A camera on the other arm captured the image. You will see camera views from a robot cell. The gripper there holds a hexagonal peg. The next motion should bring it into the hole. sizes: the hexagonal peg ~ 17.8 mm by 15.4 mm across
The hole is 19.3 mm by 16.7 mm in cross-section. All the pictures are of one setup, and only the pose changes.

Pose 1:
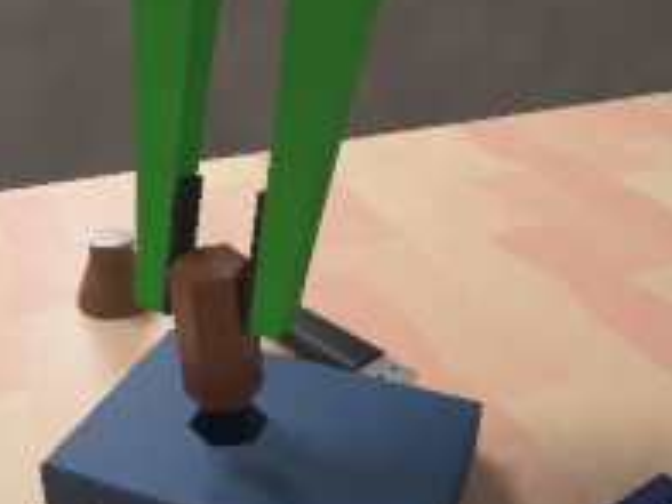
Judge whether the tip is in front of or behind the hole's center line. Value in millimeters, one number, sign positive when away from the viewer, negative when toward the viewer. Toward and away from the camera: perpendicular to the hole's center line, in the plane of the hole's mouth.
-1.7
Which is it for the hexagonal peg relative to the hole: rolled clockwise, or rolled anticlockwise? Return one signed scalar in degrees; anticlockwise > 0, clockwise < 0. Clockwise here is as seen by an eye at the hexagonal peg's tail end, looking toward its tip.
-1
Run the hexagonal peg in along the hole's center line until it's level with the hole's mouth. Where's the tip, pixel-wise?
(225, 426)
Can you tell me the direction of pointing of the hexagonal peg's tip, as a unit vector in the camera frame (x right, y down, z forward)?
[0.08, 0.85, 0.52]

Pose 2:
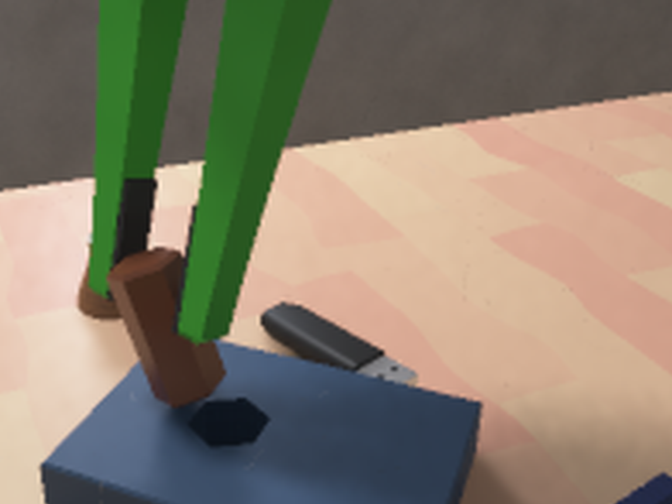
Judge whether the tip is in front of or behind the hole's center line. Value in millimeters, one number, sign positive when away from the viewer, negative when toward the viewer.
6.9
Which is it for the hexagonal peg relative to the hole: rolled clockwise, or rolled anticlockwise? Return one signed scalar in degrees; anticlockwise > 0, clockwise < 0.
0
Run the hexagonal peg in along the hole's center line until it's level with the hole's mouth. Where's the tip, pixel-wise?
(193, 404)
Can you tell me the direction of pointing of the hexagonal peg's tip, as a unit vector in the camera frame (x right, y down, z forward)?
[0.32, 0.90, 0.30]

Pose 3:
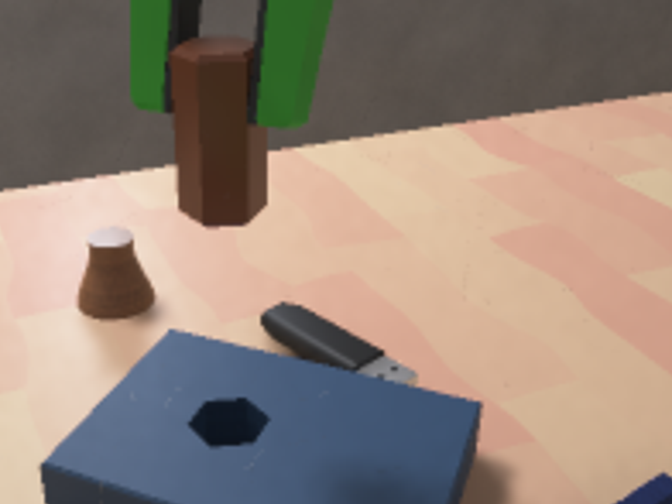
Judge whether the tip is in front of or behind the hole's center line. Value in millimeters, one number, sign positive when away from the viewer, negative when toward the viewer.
0.0
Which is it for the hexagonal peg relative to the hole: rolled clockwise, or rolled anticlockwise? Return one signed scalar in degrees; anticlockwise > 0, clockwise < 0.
0
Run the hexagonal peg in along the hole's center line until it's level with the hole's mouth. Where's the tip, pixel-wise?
(228, 421)
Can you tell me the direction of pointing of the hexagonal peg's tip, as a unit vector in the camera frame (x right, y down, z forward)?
[0.01, 0.89, 0.46]
